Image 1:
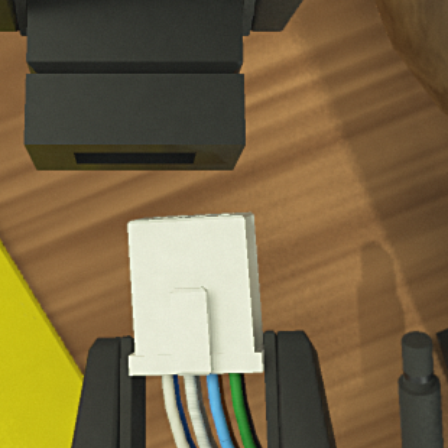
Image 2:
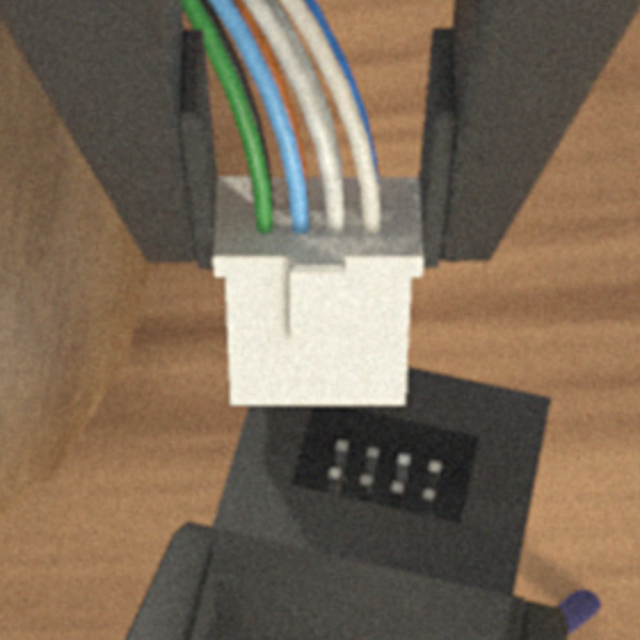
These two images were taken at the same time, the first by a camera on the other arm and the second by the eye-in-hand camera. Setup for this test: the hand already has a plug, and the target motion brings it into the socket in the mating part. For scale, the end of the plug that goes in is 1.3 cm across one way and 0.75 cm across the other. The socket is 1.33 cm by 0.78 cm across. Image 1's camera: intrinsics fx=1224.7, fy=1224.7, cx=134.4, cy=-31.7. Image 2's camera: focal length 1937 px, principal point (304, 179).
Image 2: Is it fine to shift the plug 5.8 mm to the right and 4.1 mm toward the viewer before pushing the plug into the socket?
Not yet. Tilt the plug's back end 2 degrees to the right and 9 degrees toward the viewer, pivoting on its leading end. Roll it 14 degrees clockwise, as seen from its back end. Then make that move, and push it straight in.
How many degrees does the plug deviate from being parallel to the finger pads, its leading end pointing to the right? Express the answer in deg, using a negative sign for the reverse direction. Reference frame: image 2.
0
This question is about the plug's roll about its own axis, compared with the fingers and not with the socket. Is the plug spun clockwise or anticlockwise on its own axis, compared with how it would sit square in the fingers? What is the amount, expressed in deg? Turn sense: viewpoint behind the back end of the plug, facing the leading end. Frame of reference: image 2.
0 degrees
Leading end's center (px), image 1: (191, 216)
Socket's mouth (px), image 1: (134, 158)
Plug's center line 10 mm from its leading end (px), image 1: (197, 308)
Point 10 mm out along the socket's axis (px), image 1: (134, 249)
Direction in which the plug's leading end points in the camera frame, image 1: [-0.06, -0.99, 0.16]
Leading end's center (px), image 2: (317, 368)
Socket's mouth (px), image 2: (386, 460)
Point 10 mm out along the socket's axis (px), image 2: (393, 393)
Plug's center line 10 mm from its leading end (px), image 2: (318, 278)
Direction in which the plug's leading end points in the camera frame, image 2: [0.00, 0.73, 0.69]
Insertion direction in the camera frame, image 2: [-0.02, 0.61, 0.80]
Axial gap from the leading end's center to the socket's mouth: 6.0 mm
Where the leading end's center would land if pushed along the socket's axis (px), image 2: (315, 409)
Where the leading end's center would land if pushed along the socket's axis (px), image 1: (190, 162)
